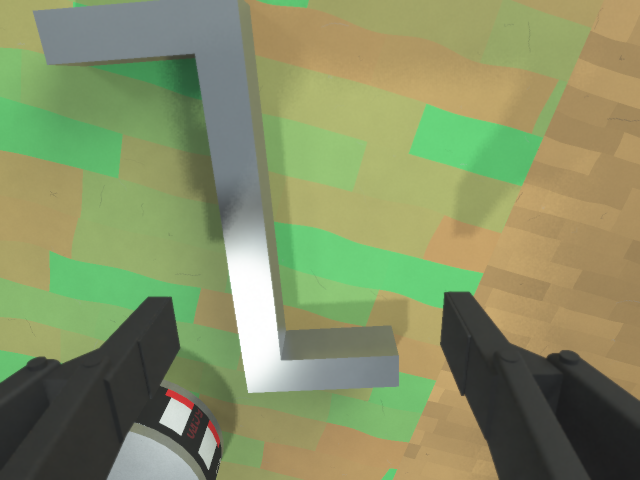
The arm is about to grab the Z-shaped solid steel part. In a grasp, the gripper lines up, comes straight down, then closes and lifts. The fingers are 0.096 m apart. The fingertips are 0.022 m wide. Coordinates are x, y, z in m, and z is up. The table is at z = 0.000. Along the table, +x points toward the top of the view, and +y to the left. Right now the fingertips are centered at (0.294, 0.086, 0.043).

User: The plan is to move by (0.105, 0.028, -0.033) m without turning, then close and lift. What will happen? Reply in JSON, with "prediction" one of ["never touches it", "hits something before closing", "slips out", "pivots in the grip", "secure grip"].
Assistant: {"prediction": "hits something before closing"}

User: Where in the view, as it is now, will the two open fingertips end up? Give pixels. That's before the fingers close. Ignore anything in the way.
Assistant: (93, 10) and (368, 0)

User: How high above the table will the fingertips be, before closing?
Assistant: 0.010 m
